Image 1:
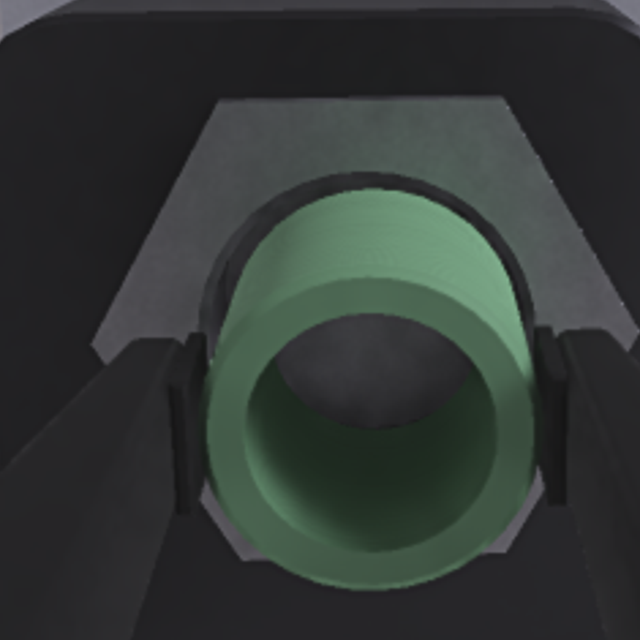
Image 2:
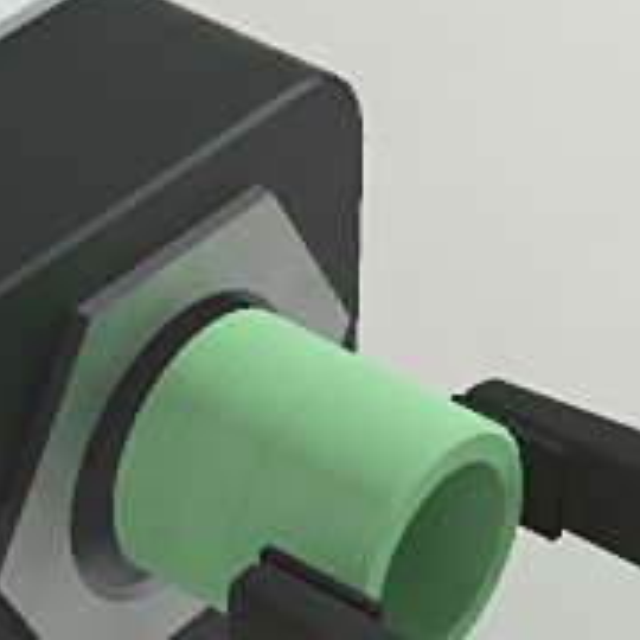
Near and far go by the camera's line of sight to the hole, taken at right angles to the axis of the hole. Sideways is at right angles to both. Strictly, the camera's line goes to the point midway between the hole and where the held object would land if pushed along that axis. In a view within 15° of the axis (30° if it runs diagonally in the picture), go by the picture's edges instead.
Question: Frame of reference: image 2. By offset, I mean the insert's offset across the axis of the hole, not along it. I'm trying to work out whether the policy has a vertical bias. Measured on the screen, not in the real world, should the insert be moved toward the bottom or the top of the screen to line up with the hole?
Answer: Bottom

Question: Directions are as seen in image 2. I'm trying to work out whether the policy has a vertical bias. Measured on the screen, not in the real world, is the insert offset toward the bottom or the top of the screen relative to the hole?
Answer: Top
